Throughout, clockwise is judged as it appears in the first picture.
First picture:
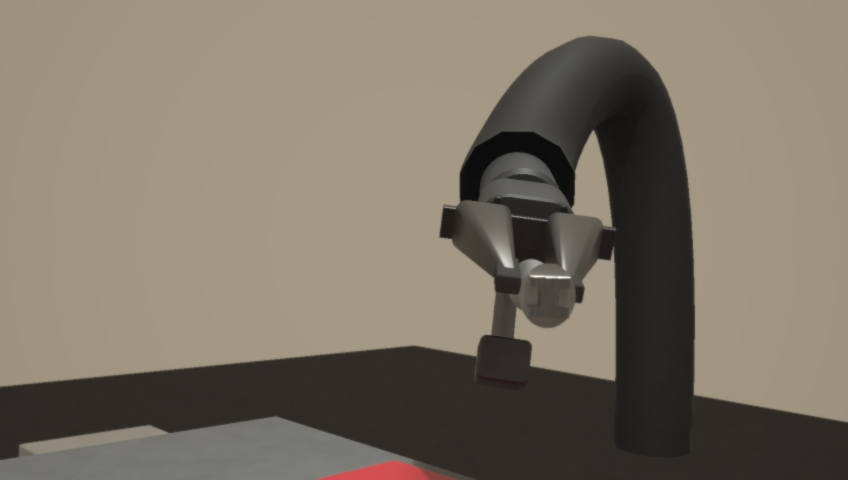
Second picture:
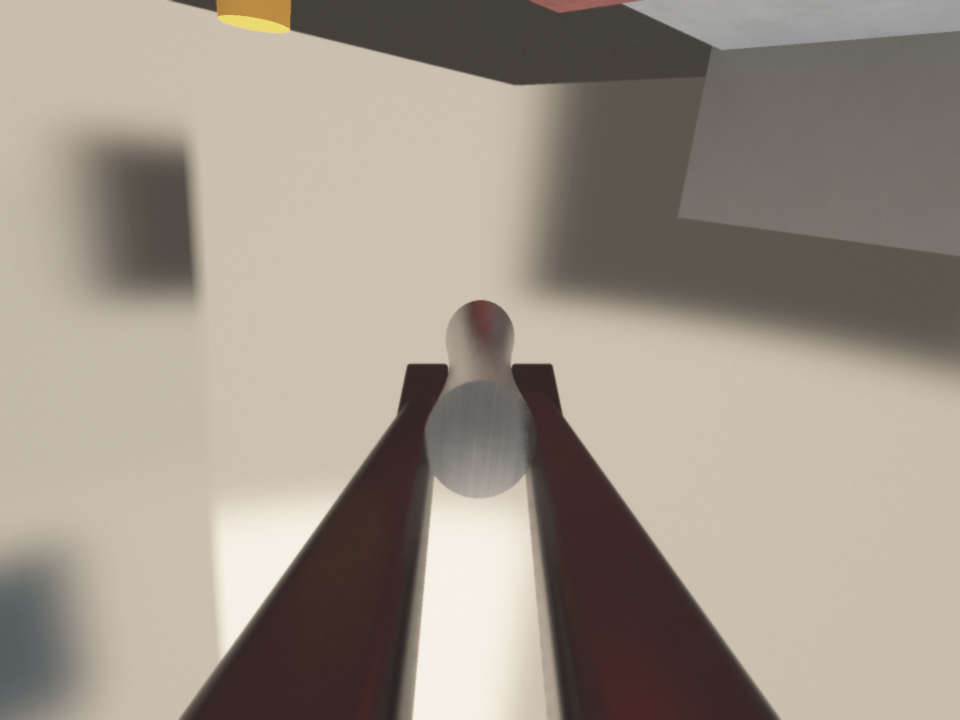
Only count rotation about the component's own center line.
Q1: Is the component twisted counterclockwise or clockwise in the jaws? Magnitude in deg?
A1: Counterclockwise, 5 degrees

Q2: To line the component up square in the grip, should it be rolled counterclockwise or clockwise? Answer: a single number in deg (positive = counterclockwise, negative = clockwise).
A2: -5
